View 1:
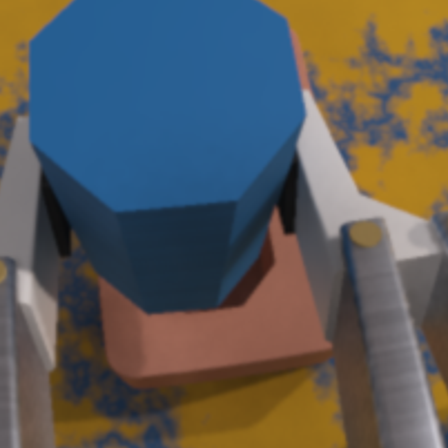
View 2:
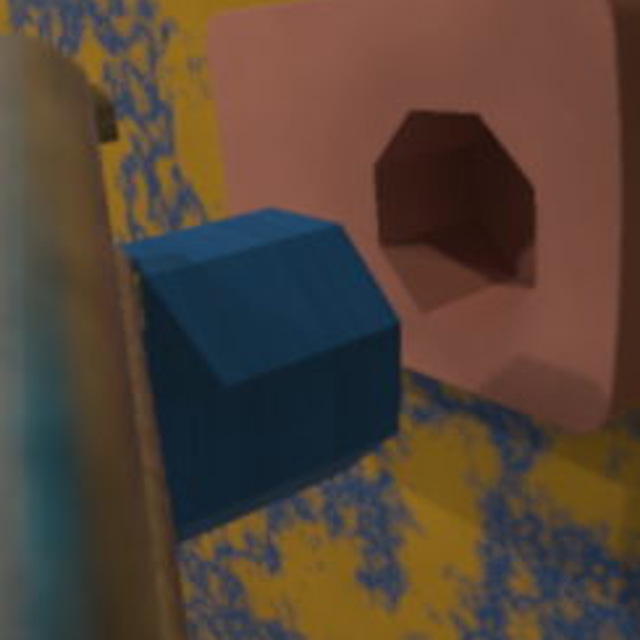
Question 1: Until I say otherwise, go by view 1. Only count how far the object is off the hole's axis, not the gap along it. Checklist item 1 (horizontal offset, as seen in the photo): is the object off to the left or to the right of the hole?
Left
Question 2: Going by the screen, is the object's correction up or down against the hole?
The correction is up on the screen.
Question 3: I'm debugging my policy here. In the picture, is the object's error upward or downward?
Downward
